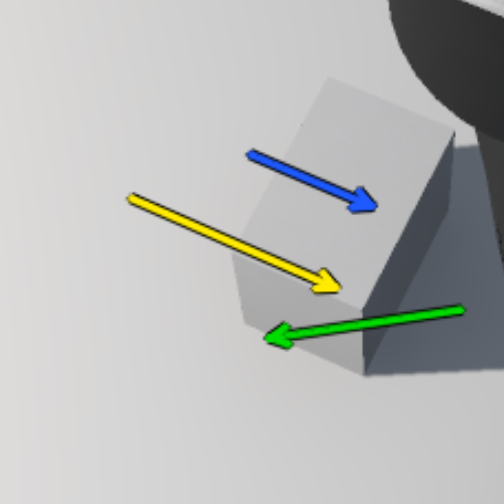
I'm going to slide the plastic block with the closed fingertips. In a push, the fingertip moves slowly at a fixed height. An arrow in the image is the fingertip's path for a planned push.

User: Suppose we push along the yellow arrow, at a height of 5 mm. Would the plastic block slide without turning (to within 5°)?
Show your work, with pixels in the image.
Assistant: The push goes from (131, 198) to (335, 287).
In the image, it goes mostly right.
The center of mass is at (346, 229). Projected to the push's height, it's at (347, 258).
The push's line passes below the center of mass.
Pushing right, below the center of mass, turns it counterclockwise.
Answer: No
